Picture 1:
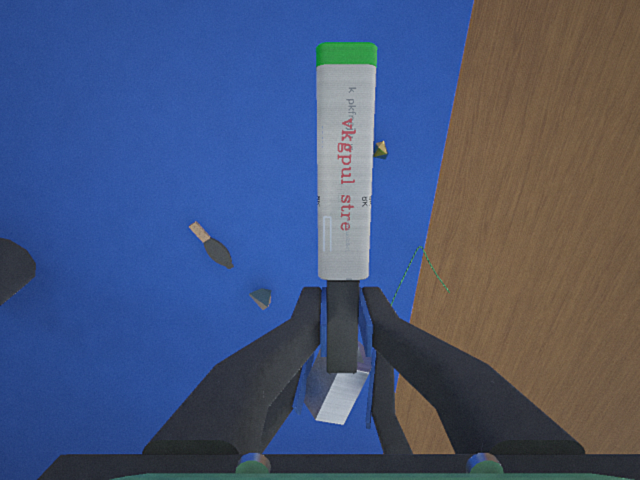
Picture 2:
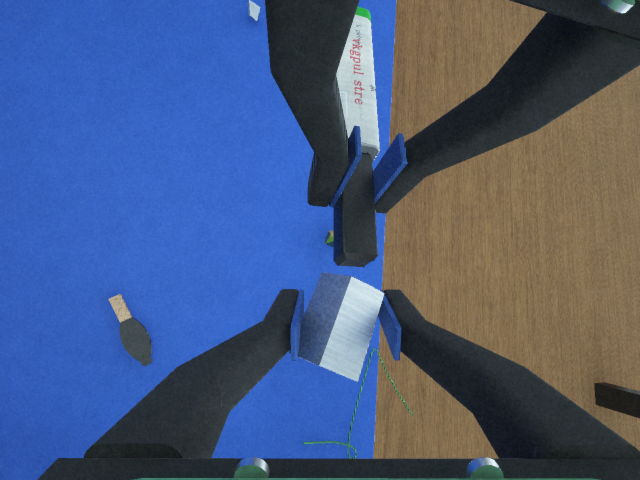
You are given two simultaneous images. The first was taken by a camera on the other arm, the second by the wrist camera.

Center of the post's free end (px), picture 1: (341, 366)
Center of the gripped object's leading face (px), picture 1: (349, 351)
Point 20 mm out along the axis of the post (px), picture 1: (340, 404)
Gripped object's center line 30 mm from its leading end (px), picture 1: (327, 397)
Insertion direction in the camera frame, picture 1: [0.00, -0.97, -0.25]
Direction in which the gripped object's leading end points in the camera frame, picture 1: [0.36, -0.90, -0.24]
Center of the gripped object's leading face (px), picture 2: (352, 287)
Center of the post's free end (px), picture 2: (355, 263)
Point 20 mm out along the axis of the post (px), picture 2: (357, 322)
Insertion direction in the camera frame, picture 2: [0.00, -0.94, 0.34]
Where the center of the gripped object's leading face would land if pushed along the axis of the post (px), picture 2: (352, 274)
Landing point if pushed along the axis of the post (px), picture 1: (349, 341)

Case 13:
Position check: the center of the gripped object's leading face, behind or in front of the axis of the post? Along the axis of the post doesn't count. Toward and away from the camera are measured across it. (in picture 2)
Behind

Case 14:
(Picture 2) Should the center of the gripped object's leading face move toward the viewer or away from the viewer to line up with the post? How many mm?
Toward, 18 mm

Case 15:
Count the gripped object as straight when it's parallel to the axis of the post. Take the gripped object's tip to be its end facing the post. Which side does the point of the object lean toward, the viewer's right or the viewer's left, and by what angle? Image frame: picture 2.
The viewer's right, 20°

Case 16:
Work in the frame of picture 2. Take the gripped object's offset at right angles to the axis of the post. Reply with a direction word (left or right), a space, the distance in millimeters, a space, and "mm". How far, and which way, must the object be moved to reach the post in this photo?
right 1 mm

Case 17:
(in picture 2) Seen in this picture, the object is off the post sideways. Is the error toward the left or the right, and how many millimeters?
Toward the left, 1 mm

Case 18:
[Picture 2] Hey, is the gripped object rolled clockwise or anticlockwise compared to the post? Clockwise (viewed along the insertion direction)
Clockwise

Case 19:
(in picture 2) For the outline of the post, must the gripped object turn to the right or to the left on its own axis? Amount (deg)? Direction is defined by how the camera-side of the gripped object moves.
Left, 9 degrees

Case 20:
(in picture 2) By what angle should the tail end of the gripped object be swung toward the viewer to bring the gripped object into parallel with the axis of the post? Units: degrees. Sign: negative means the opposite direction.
-6

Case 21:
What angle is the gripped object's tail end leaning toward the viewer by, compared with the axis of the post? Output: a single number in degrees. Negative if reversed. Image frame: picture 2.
+6
